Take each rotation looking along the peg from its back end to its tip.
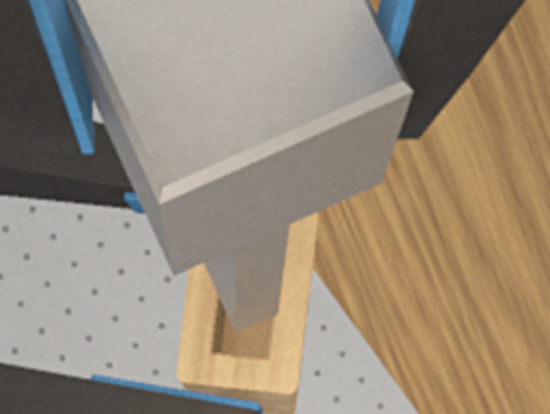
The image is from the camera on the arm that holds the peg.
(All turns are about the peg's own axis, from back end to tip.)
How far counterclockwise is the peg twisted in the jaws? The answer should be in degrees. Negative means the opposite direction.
22.8

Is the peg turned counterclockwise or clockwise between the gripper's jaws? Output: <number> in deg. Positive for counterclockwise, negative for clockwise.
22.8
